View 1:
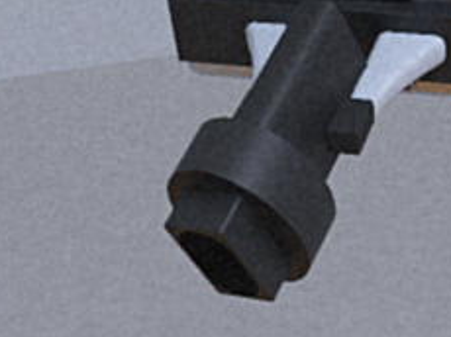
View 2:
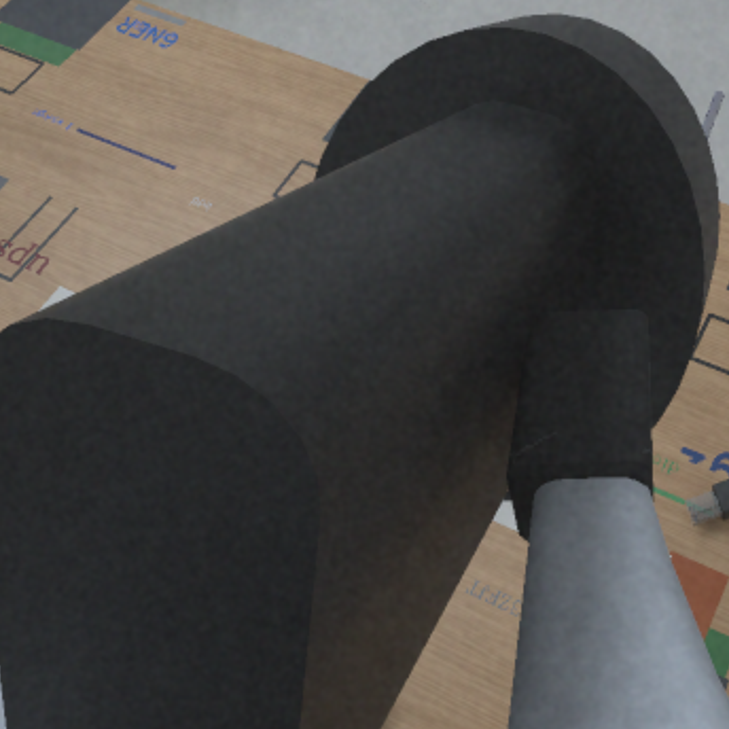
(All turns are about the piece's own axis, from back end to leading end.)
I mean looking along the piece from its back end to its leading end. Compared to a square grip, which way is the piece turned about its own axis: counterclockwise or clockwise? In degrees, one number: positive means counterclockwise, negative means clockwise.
-16.1
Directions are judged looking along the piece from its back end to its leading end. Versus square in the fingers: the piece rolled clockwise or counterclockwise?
clockwise
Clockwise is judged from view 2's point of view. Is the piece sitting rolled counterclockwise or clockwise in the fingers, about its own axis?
clockwise
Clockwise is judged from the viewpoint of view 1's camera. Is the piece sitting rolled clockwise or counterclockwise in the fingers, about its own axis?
counterclockwise
